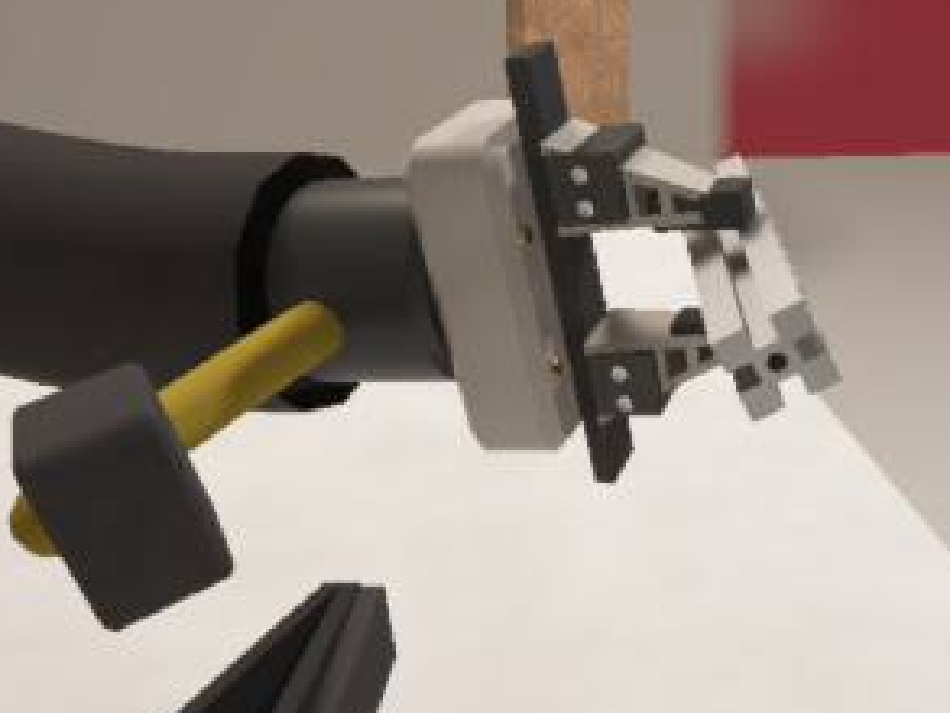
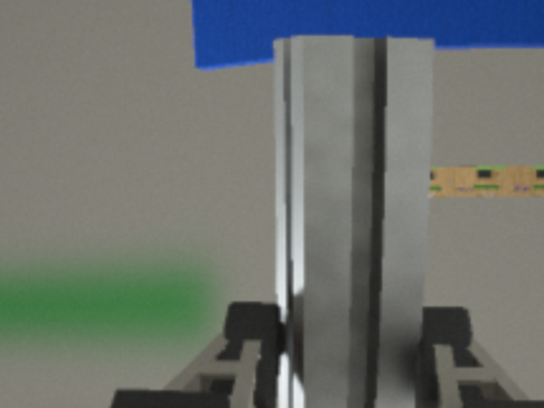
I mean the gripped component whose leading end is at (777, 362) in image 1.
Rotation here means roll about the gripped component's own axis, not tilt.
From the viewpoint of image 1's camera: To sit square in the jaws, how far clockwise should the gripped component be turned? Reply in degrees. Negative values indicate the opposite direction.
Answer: 18

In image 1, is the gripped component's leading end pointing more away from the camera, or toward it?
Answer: Toward

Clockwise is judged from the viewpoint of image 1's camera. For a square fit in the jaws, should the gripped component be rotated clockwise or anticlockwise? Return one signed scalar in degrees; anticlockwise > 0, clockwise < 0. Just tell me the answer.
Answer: -18
